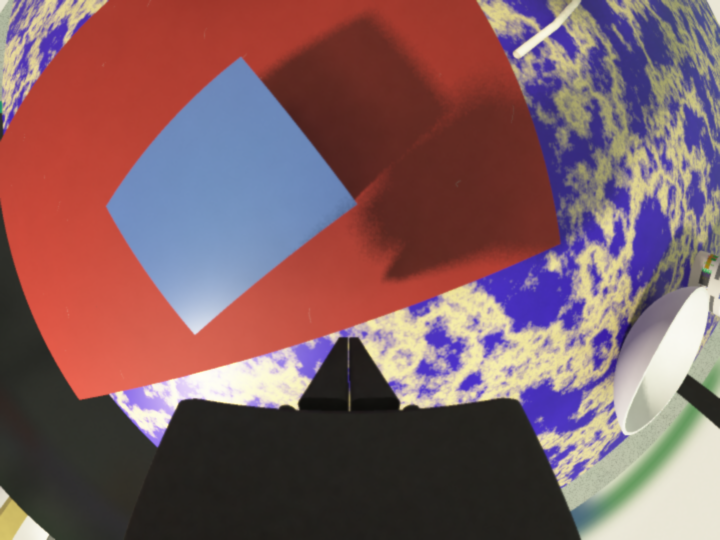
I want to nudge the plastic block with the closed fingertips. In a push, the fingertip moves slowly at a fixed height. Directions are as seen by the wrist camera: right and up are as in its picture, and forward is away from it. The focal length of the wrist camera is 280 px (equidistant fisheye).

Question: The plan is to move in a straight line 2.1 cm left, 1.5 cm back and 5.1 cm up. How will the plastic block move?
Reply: It slides, and turns counterclockwise by about 10° (seen from above).

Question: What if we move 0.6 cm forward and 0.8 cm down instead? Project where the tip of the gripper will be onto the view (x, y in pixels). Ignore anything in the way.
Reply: (349, 353)
